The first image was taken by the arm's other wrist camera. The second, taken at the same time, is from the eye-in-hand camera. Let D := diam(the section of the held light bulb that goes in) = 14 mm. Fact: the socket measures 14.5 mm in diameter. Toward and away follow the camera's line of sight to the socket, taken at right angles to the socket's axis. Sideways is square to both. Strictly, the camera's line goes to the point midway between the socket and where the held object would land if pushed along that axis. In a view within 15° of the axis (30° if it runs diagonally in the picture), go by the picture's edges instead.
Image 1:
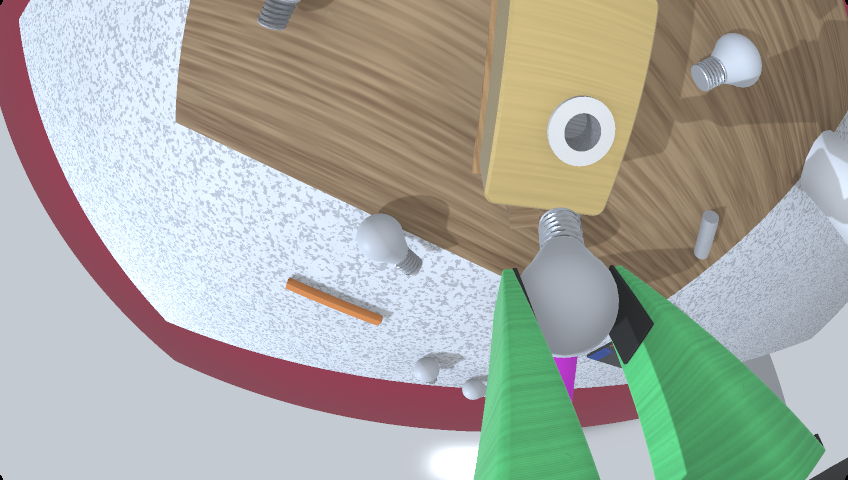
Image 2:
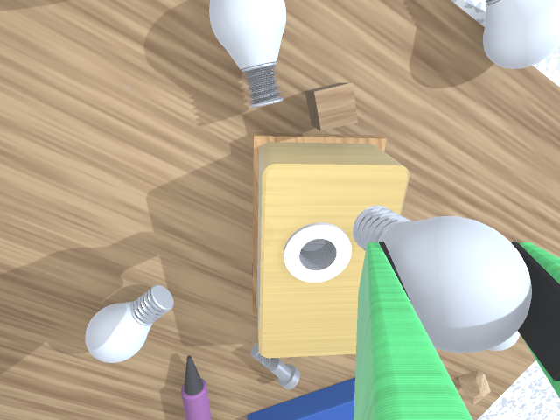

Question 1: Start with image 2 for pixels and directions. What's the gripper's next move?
Swing the held light bulb's tail end 11° to the left, pivoting on its leading end. Shift the held light bulb 20.3 mm to the left and 16.5 mm away from the viewer. Then push it straight in.
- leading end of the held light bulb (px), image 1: (559,223)
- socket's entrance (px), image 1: (583,132)
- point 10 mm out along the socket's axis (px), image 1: (594,143)
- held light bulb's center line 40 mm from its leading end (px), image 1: (566,336)
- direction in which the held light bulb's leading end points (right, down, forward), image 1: [0.26, -0.68, 0.69]
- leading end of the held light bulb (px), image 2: (372,226)
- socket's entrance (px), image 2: (318,255)
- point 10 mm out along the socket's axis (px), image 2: (323,270)
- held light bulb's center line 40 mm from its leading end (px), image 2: (487,309)
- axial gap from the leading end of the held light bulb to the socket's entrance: 22.6 mm
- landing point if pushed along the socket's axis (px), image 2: (350,196)
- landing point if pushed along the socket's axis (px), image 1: (543,188)
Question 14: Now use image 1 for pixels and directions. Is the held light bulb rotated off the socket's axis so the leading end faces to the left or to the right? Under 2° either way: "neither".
right
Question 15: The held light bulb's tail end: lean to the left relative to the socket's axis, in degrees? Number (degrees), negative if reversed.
+11
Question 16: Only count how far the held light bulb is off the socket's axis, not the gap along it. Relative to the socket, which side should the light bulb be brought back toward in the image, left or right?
Right
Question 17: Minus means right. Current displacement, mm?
24.6 mm
